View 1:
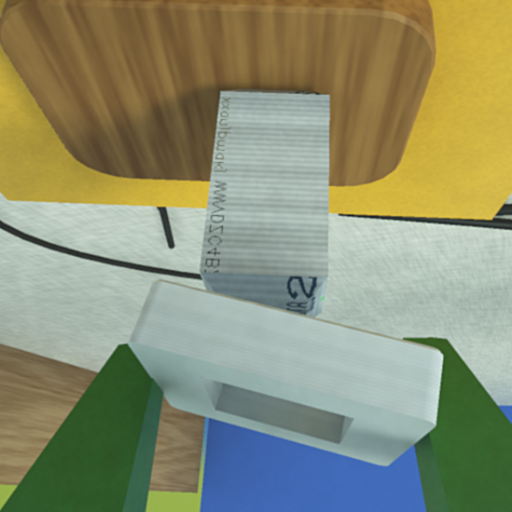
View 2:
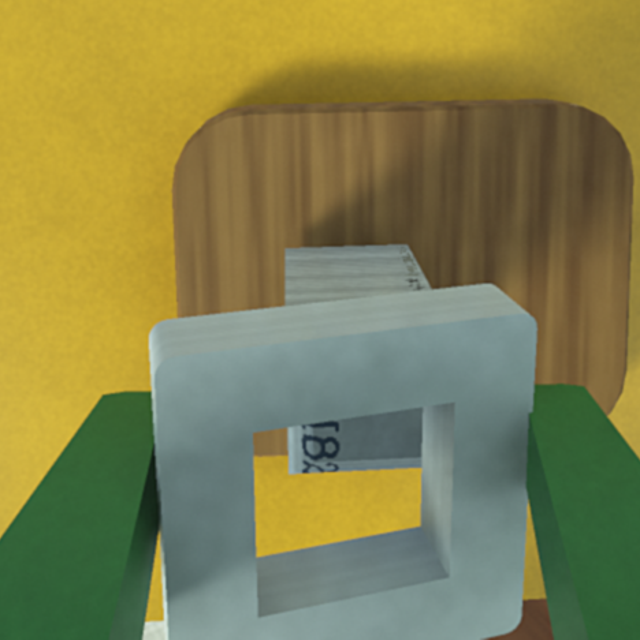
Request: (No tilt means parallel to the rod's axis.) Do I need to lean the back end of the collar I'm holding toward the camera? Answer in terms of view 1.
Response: No.
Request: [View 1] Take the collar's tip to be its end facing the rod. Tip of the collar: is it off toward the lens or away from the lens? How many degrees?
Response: Away from the lens, 4°
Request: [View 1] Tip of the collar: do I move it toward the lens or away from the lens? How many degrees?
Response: Toward the lens, 4°
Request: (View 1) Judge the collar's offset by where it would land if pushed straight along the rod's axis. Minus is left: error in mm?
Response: 3.0 mm
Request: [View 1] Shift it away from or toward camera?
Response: Away
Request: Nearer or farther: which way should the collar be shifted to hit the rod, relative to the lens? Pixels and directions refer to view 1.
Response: Farther
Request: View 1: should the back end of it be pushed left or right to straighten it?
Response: right
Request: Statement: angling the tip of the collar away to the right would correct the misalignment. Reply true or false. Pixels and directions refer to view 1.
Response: false
